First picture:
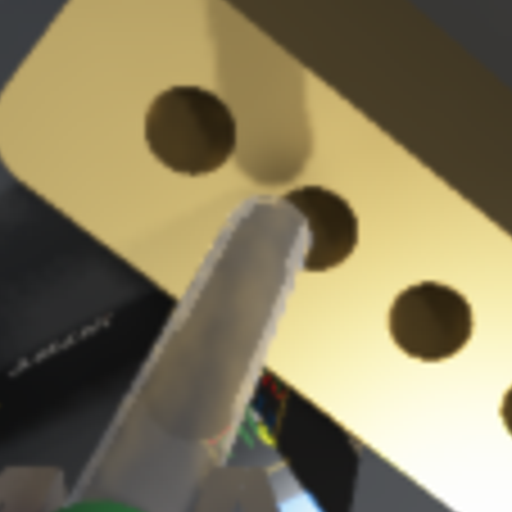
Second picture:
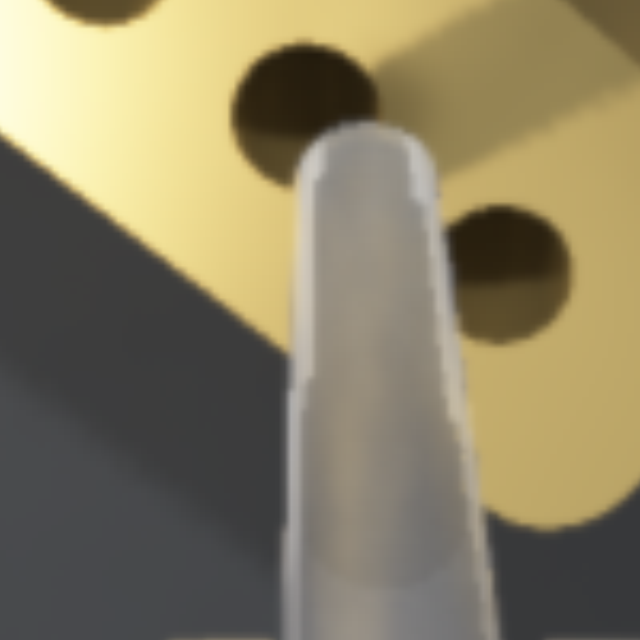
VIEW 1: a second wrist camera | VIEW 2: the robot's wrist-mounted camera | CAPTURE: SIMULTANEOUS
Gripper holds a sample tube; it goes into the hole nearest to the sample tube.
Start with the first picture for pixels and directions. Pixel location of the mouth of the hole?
(313, 229)
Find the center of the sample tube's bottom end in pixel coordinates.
(268, 234)
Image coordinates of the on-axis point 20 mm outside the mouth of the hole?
(295, 291)
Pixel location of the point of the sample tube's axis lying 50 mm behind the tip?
(185, 407)
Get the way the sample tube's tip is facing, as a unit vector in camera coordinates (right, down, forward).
[0.03, -0.43, 0.90]
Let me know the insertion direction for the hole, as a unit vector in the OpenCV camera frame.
[0.01, -0.47, 0.88]
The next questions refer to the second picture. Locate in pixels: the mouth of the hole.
(306, 117)
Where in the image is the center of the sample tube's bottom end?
(366, 187)
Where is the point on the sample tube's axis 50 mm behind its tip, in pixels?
(385, 536)
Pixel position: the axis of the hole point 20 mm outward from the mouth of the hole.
(299, 206)
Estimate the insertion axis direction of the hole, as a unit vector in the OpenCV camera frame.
[-0.01, -0.43, 0.90]
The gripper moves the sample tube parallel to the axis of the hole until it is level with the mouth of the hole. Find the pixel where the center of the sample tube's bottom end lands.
(366, 150)
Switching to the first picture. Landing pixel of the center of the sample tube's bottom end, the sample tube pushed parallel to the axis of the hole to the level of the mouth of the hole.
(277, 209)
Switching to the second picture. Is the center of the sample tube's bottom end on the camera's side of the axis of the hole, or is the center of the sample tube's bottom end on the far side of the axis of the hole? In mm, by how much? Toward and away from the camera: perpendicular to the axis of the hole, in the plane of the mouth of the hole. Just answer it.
far side, 2.2 mm
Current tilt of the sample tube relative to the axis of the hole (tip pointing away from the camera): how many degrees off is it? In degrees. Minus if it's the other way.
-2
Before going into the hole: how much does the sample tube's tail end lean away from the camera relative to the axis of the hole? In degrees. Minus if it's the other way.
2
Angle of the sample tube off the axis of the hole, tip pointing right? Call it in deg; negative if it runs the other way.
-1
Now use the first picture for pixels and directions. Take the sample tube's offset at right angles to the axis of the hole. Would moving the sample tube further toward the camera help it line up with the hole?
No
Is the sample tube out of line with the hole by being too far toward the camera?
Yes
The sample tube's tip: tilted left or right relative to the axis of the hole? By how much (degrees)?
right, 2°
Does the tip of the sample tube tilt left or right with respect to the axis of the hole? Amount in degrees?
right, 2°
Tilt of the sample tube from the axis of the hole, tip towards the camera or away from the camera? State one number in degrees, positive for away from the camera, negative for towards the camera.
2
